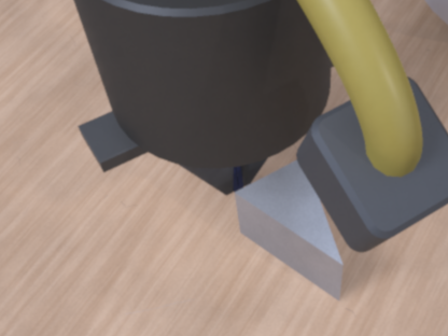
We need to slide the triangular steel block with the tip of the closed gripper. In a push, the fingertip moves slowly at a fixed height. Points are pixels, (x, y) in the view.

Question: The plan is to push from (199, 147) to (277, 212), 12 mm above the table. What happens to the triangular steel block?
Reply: It slides along with almost no turn.
